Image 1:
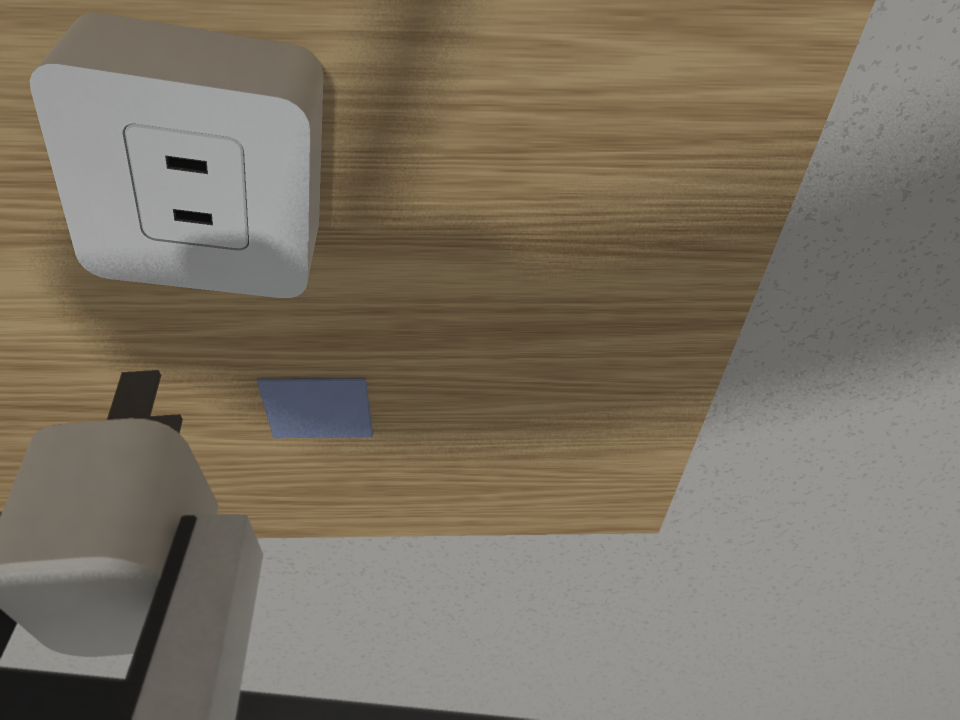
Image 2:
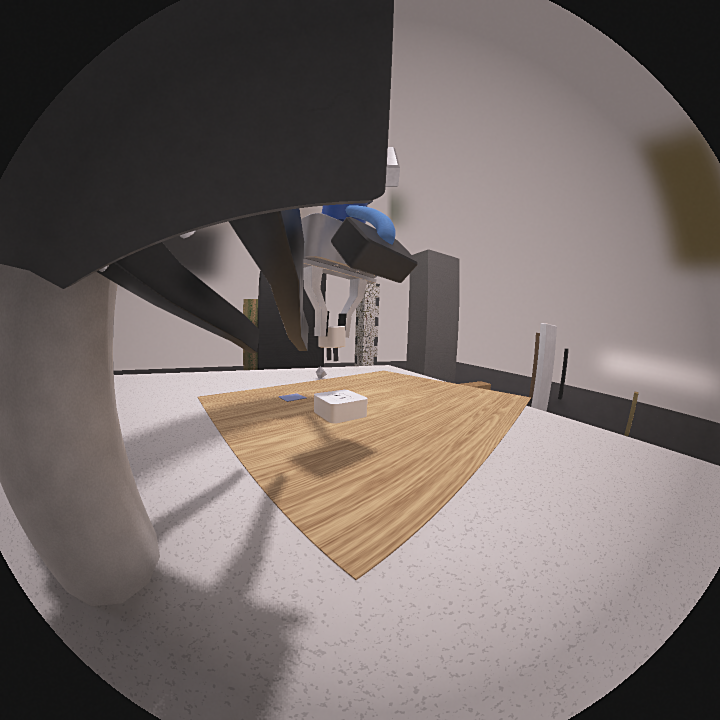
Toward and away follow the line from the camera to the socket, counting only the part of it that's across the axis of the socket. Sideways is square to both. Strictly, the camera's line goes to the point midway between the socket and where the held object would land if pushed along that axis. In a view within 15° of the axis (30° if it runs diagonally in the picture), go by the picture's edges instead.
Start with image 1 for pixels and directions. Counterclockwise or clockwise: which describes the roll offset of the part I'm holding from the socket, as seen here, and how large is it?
Counterclockwise, 10°.

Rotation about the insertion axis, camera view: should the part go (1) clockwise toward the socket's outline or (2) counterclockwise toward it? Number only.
1

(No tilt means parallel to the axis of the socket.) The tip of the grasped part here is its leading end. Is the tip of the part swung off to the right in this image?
No.

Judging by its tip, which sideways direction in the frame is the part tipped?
Left

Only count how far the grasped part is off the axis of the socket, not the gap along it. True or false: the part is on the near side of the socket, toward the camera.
False

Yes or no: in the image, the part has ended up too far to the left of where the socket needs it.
No

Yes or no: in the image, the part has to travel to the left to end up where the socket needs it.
Yes

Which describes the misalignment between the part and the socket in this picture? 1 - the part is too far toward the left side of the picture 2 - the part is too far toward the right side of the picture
2
